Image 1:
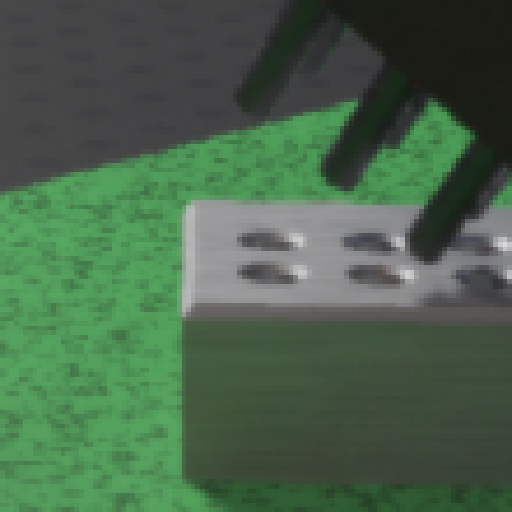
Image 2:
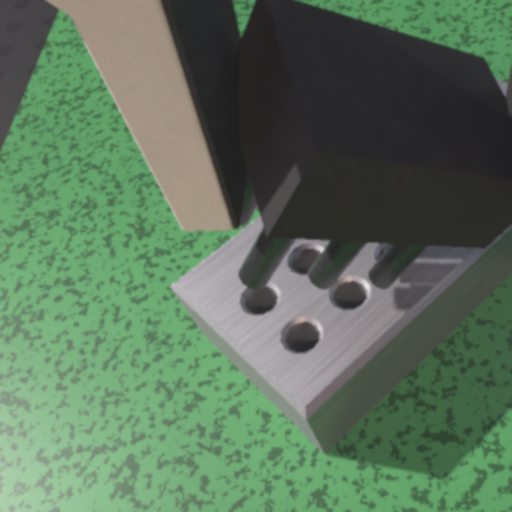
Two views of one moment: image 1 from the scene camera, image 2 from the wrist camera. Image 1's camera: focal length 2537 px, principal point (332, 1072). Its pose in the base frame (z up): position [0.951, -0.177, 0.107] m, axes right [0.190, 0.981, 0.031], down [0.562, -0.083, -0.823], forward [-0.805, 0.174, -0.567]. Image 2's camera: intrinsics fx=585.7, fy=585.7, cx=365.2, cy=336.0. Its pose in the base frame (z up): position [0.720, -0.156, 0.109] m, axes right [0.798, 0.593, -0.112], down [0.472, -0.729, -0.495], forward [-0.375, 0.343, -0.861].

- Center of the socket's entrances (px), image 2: (328, 275)
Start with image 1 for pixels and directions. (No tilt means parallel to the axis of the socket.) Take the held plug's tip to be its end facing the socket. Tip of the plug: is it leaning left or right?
Left.
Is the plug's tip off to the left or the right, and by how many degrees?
The left, 27°
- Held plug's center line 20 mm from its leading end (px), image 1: (452, 14)
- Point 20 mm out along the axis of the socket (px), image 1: (385, 74)
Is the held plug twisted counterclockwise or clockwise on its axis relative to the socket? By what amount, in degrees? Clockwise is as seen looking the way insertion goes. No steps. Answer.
Clockwise, 25 degrees
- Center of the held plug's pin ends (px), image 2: (311, 247)
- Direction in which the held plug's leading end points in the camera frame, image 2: [-0.48, 0.47, 0.74]
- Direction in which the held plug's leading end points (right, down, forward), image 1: [-0.47, 0.46, 0.75]
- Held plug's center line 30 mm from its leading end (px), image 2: (404, 114)
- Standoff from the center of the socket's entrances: 12 mm
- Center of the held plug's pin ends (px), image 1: (360, 154)
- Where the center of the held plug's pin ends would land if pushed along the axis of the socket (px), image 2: (323, 287)
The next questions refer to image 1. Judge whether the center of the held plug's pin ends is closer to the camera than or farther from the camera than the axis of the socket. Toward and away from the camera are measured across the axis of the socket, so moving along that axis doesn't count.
Closer
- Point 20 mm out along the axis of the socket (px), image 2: (307, 202)
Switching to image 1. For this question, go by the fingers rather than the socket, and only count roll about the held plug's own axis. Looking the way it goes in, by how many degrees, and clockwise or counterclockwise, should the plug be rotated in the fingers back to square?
It should be rotated 20° clockwise back to square.
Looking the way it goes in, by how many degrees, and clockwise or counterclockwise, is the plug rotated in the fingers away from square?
It's rotated 20° counterclockwise away from square.
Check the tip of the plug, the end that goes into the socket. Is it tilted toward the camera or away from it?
Away from it
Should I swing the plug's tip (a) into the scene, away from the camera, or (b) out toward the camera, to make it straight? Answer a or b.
b
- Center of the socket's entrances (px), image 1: (377, 258)
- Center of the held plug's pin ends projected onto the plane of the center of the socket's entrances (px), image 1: (356, 261)
